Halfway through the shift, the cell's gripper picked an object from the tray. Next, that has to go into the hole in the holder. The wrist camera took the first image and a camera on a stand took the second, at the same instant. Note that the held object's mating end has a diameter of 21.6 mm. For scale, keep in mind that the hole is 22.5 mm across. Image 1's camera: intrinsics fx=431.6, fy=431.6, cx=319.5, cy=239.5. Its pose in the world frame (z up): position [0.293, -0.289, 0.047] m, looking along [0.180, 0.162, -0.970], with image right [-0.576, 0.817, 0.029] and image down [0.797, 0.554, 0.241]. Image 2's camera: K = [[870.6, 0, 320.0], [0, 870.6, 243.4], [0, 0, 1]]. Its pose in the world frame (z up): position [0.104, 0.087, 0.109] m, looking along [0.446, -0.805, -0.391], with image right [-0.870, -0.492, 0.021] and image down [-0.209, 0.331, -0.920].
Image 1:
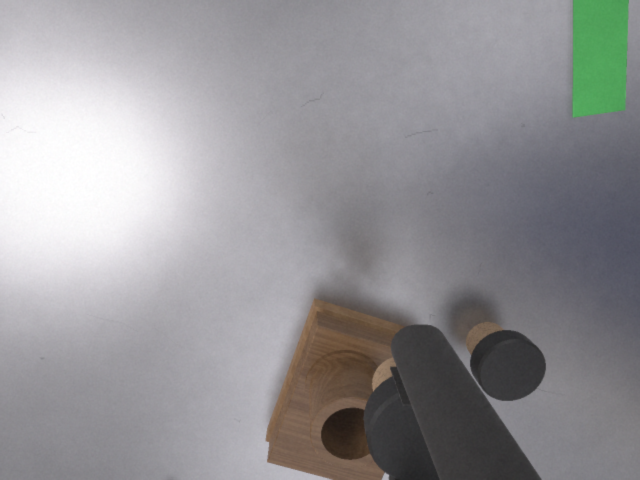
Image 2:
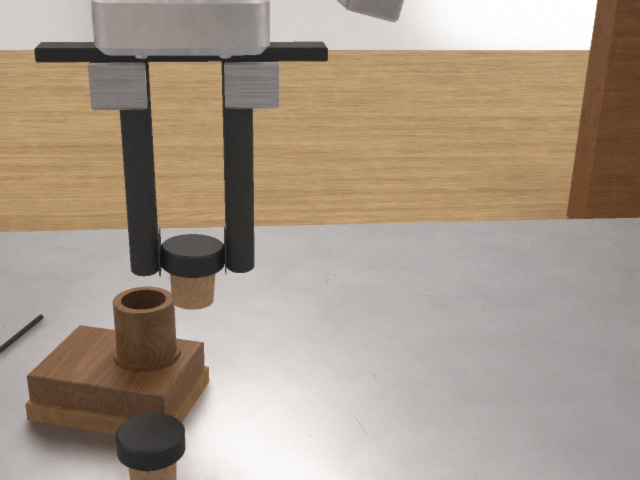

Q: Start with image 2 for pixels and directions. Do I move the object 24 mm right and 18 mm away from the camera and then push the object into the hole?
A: Not yet. That move goes the wrong way. Tilt the object's tail end 2.3° left, pivoting on its leading end. Shift the object 24 mm left and 18 mm away from the camera. Then slide it straight in.
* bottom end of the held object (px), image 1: [401, 382]
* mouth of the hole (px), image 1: [351, 434]
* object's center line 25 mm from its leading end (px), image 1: [418, 428]
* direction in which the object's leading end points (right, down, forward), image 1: [-0.01, -0.20, 0.98]
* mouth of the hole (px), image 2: [143, 299]
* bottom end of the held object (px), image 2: [192, 300]
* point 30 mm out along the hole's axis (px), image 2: [140, 244]
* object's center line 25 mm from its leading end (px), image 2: [192, 253]
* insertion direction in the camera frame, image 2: [-0.02, 0.92, 0.39]
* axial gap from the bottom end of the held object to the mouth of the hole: 7 mm
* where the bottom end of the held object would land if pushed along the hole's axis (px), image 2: [193, 312]
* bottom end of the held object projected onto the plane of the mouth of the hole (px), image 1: [397, 372]
